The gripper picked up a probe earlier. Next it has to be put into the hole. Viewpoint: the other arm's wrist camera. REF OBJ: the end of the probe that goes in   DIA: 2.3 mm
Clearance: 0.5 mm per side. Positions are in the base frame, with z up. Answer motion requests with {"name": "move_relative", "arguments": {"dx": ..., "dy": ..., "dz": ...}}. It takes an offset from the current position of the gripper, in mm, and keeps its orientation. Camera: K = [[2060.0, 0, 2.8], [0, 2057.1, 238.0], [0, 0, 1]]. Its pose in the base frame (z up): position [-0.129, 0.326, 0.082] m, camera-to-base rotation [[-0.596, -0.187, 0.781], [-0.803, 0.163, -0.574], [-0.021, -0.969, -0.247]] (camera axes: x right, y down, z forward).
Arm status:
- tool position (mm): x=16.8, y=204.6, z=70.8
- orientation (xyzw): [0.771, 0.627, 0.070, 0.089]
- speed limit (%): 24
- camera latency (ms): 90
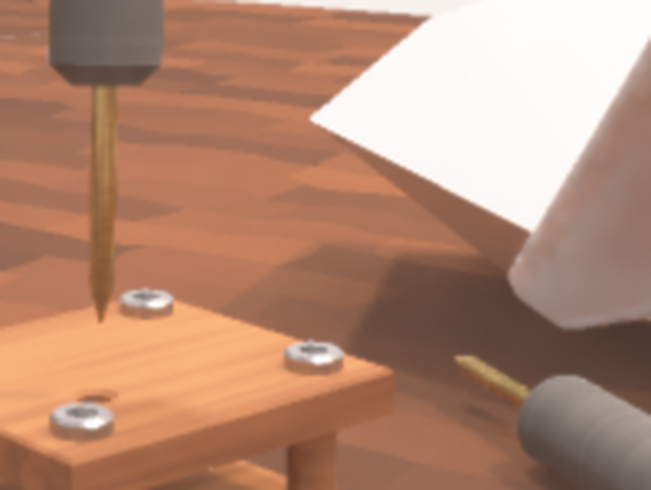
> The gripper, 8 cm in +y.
{"name": "move_relative", "arguments": {"dx": 0.0, "dy": 80.0, "dz": 0.0}}
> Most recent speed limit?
24%
